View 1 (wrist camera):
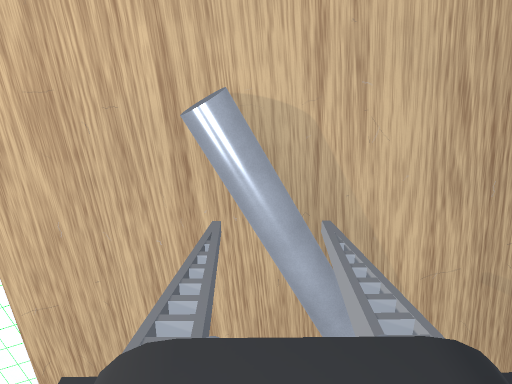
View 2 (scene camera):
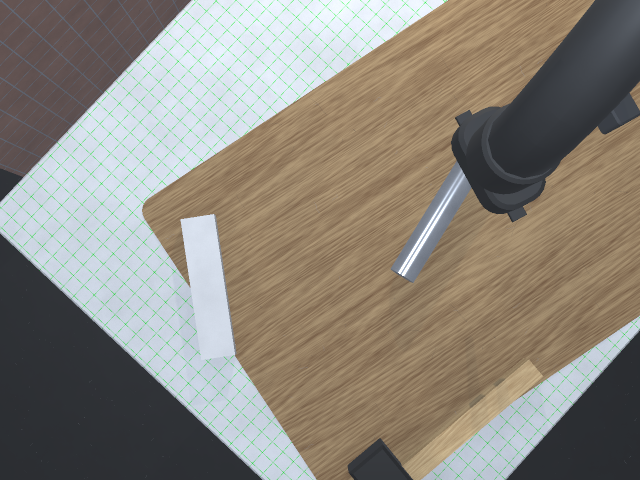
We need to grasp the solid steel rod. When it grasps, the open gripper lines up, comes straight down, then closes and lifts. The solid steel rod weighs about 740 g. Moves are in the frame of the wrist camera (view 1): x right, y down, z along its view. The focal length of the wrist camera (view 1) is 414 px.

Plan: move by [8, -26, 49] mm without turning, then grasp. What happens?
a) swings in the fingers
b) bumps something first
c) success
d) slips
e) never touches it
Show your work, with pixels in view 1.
Open fingertips: [242, 170] and [320, 170]
Their height above the table: 8 mm
Way in: a finger hits the solid steel rod at [241, 176].
Answer: b
